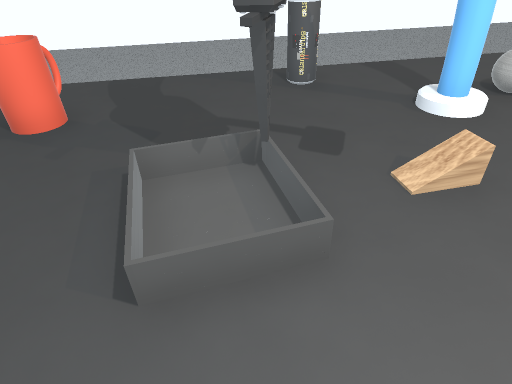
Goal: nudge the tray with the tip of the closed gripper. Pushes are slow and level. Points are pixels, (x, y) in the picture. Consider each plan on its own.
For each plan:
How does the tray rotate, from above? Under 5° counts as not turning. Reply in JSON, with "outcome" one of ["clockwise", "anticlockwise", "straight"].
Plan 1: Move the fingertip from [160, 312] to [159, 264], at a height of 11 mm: {"outcome": "clockwise"}
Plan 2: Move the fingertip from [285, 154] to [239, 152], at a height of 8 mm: {"outcome": "anticlockwise"}
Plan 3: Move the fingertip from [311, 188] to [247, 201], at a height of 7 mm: {"outcome": "straight"}
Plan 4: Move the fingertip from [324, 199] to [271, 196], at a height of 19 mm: {"outcome": "straight"}
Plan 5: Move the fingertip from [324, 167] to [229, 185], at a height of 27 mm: {"outcome": "straight"}
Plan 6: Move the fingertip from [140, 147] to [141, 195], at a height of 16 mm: {"outcome": "anticlockwise"}
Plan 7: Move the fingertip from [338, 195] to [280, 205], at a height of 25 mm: {"outcome": "clockwise"}
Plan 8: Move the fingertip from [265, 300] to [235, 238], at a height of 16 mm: {"outcome": "straight"}
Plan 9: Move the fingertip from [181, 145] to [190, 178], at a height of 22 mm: {"outcome": "anticlockwise"}
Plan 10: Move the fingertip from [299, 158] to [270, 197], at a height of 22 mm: {"outcome": "clockwise"}
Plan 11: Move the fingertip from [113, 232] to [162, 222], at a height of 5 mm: {"outcome": "straight"}
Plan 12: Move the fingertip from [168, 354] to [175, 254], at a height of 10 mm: {"outcome": "clockwise"}
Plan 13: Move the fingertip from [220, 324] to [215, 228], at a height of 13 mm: {"outcome": "straight"}
